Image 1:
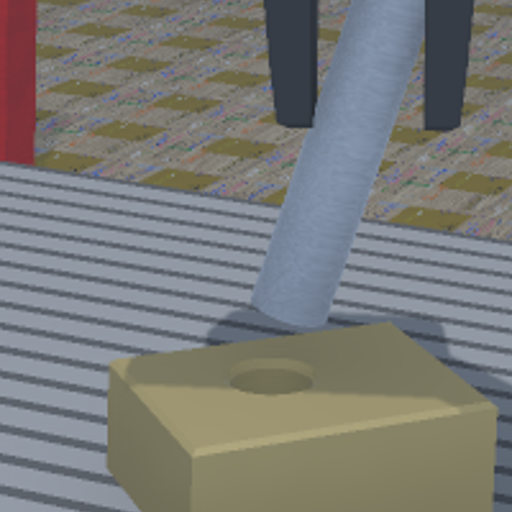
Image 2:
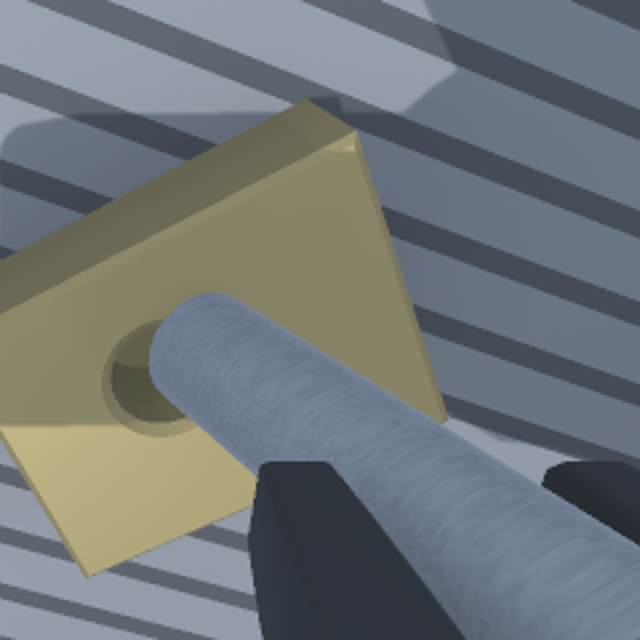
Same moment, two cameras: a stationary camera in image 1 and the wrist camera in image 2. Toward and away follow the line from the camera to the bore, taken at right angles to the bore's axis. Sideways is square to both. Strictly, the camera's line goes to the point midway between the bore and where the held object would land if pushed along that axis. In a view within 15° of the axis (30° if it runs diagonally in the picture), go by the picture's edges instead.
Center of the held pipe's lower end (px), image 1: (288, 309)
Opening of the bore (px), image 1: (271, 376)
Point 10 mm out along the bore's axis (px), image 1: (273, 324)
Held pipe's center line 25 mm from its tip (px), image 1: (330, 186)
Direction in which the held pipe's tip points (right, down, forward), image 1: [-0.33, 0.94, 0.13]
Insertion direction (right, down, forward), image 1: [-0.05, 0.98, 0.17]
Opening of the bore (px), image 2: (166, 379)
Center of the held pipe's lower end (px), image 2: (202, 349)
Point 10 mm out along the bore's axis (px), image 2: (180, 412)
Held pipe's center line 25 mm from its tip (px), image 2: (317, 435)
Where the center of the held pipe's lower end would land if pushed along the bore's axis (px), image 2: (187, 320)
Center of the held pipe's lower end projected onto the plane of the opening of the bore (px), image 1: (286, 359)
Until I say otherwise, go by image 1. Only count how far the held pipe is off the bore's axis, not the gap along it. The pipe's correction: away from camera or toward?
Toward the camera.
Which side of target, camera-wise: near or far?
Far.
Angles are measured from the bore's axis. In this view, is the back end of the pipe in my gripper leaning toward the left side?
No
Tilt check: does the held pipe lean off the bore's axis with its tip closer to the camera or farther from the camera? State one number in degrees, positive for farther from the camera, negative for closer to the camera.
0
